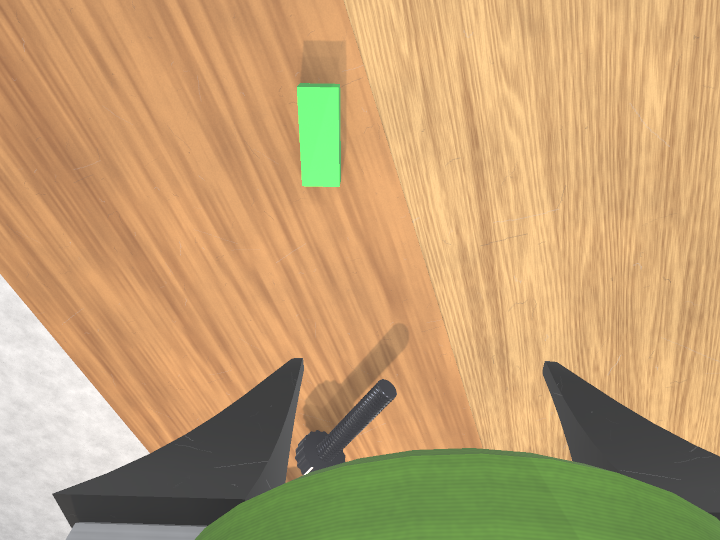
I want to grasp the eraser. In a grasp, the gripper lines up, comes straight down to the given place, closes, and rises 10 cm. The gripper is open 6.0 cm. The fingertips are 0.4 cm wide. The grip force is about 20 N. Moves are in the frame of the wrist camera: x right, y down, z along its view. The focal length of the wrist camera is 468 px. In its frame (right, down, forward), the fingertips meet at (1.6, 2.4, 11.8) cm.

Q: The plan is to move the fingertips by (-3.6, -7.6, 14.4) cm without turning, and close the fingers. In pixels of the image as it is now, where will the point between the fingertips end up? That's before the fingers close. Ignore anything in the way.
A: (323, 176)

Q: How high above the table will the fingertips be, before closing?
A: 0.2 cm

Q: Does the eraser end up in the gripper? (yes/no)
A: yes

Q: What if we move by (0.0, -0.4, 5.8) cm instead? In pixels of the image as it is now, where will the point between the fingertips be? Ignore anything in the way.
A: (401, 323)

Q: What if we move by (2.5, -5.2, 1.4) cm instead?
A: (504, 168)

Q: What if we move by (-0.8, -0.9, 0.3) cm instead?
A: (390, 328)

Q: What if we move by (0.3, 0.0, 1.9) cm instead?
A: (425, 351)

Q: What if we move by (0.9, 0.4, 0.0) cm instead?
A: (457, 381)

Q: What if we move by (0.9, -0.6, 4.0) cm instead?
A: (431, 322)

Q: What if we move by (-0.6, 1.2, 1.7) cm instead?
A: (393, 394)

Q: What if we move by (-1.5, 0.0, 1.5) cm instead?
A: (362, 353)
